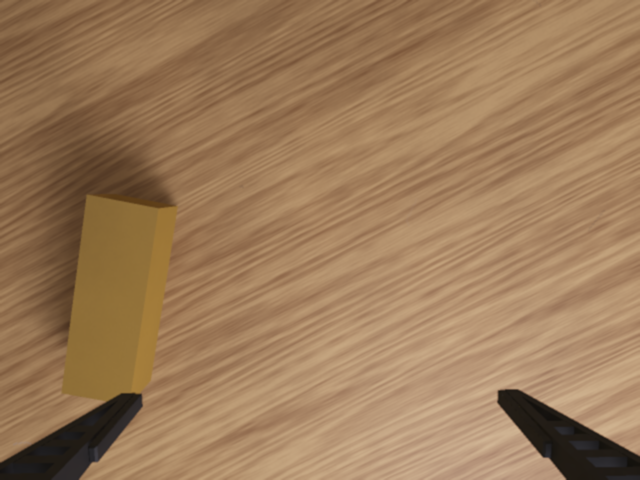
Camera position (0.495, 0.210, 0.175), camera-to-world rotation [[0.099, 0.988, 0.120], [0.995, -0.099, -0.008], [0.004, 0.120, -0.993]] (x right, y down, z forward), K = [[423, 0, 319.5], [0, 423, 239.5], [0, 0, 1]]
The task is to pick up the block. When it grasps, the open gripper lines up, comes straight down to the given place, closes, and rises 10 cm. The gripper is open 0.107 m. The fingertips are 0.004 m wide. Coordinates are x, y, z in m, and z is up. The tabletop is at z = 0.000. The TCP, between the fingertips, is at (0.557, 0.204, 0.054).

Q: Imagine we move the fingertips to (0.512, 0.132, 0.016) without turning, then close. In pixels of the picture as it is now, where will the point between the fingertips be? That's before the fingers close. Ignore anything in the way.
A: (119, 255)

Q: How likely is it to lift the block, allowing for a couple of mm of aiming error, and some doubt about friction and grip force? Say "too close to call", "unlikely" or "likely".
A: likely

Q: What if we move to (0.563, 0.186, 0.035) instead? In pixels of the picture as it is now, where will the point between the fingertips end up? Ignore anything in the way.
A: (270, 393)
